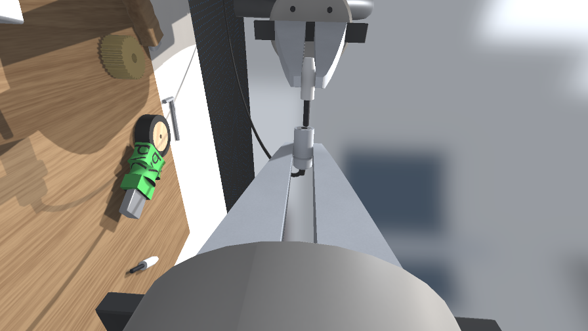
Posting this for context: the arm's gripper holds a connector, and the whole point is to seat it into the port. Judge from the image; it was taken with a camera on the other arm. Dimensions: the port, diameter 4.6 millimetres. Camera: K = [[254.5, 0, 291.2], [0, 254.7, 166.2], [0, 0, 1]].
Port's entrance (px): [304, 128]
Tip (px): [305, 125]
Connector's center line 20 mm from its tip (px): [307, 95]
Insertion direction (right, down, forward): [-0.03, 0.93, 0.38]
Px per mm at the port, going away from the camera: 0.3
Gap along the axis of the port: 1.6 mm
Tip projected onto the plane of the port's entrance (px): [305, 128]

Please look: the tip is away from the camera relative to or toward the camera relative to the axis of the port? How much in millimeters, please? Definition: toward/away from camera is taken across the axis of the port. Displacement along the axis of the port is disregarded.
Can't tell exactly from this view: probably between 4.0 mm toward and 8.0 mm away. I'd look again from closer, or from another side.

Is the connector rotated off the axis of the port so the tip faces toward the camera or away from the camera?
Away
